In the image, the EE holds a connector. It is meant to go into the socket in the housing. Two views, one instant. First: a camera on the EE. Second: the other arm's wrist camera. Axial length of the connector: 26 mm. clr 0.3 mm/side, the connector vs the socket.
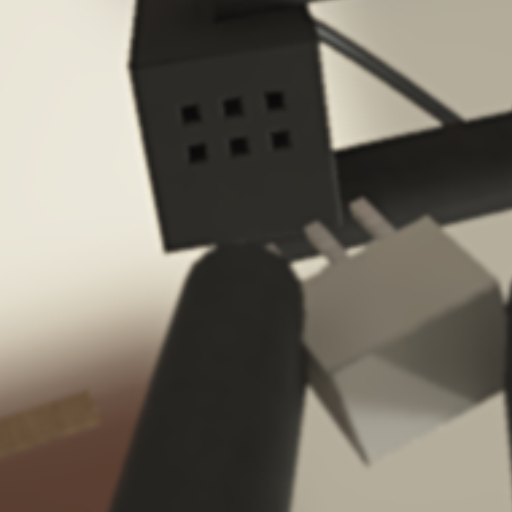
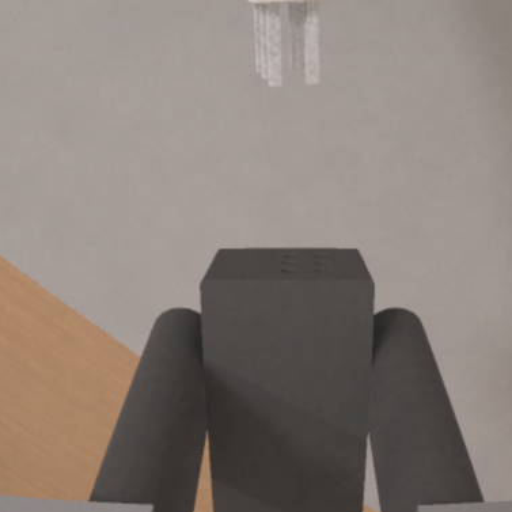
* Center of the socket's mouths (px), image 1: [235, 127]
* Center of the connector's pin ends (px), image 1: [321, 250]
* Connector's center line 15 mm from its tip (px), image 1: [382, 319]
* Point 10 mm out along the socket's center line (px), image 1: [238, 159]
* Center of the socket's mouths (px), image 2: [306, 262]
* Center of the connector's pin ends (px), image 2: [286, 76]
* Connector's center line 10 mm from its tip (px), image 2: [284, 8]
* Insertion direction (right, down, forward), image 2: [0.00, 0.95, 0.32]
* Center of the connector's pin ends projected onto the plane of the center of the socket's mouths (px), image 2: [286, 272]
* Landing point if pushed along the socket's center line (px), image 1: [295, 142]
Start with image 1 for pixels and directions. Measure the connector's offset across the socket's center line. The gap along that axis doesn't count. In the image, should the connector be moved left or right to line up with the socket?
Left
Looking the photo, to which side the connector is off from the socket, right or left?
Right
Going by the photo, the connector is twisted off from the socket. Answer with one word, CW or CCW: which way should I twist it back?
CW
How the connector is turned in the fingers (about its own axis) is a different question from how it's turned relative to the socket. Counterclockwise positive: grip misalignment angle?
+18°
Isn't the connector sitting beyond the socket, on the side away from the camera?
Yes
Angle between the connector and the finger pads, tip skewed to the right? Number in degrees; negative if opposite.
-25
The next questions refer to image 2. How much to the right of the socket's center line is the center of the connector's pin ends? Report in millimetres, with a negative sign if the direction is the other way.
-3
